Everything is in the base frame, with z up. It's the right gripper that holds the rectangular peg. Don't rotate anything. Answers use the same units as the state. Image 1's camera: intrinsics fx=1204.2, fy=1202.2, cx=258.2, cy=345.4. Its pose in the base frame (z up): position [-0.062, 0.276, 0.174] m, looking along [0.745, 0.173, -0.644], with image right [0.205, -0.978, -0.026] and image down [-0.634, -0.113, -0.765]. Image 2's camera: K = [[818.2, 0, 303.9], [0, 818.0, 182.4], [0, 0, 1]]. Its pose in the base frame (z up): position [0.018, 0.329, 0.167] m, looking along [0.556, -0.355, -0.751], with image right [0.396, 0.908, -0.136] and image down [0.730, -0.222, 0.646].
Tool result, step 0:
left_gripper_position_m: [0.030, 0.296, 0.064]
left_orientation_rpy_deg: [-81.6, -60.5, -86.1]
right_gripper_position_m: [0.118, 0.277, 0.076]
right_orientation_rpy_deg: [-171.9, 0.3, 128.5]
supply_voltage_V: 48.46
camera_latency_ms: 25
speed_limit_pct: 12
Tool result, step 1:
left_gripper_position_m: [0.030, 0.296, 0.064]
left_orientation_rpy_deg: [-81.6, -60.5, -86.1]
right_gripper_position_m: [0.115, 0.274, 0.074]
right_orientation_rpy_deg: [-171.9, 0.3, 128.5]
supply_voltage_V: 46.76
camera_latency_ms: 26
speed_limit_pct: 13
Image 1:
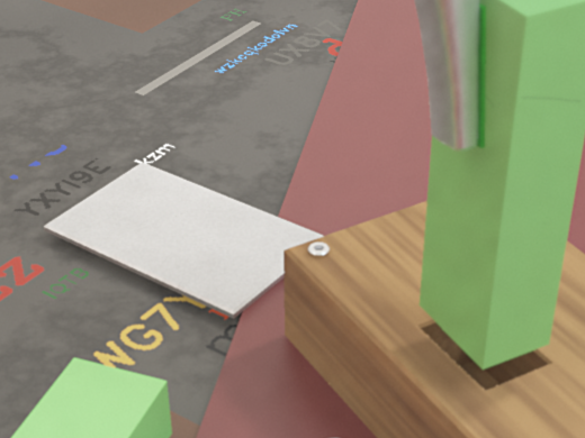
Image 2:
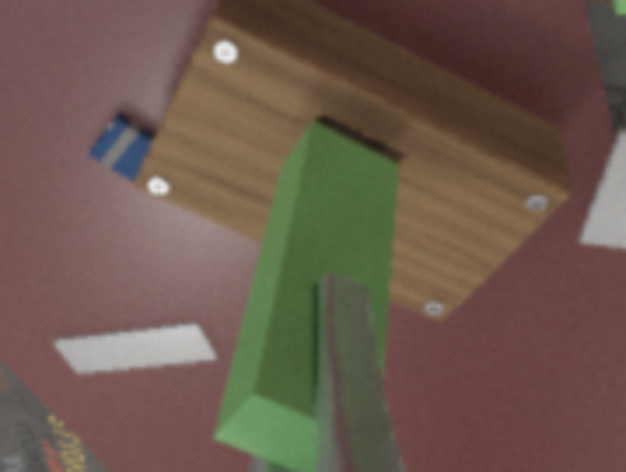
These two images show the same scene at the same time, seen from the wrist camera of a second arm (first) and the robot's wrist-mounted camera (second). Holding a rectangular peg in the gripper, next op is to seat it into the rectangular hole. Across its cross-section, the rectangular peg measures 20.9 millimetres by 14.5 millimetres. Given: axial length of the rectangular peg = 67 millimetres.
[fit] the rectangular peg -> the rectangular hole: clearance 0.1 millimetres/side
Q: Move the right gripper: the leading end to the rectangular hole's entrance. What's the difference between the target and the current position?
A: [0.004, -0.001, -0.008]
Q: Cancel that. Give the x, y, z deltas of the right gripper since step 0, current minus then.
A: [-0.003, -0.003, -0.002]
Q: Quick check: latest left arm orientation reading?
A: [-81.6, -60.5, -86.1]
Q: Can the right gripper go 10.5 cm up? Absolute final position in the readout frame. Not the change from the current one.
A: [0.115, 0.274, 0.179]
